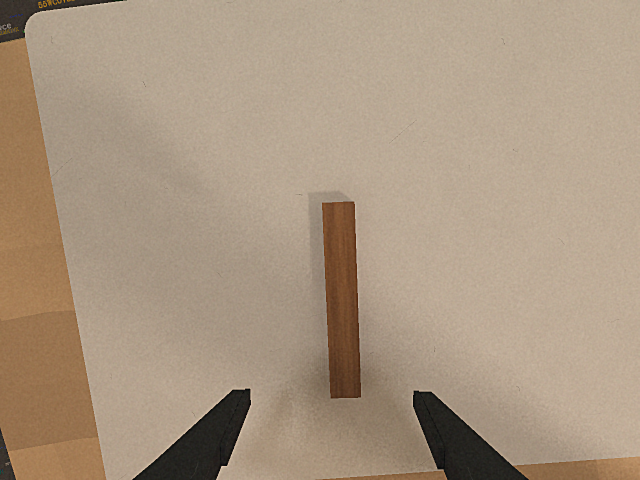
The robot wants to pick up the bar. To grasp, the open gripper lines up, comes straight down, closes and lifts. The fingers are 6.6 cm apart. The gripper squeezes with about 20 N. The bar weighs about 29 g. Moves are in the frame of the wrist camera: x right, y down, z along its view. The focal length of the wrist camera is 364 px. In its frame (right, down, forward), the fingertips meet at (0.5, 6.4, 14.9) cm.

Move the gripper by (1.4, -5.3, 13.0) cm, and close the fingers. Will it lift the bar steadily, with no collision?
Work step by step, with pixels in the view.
Open fingertips: (301, 254) and (387, 253)
Their height above the table: 0.7 cm
Way in: clear.
The fingers overlap it by 0.6 cm from their tips.
Width at the pads: 2.3 cm
Once gripped, the pads press on it head-on.
Weight: about 29 g
Center of mass: (341, 300), 3.7 cm horizontally from the middle of where it's gripped
The pads can hold that.
Answer: Yes.
